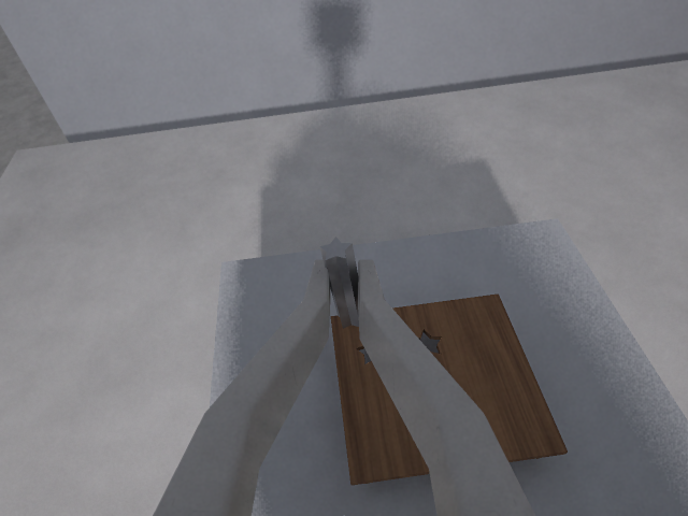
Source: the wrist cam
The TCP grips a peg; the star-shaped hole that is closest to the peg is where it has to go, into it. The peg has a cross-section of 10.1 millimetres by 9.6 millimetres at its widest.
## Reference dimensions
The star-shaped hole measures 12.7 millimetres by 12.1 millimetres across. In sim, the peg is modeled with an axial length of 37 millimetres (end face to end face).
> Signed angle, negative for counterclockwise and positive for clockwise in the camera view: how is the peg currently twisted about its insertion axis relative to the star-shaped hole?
7°
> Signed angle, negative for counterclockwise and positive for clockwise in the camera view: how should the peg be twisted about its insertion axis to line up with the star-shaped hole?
-7°
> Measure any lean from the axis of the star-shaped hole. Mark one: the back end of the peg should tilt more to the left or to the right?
right
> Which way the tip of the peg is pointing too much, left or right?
It points too much to the right.
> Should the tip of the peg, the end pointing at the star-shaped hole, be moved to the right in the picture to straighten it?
No
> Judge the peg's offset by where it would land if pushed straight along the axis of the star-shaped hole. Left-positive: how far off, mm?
7 mm
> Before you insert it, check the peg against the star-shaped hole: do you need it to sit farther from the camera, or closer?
Closer
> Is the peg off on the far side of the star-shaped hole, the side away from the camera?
Yes
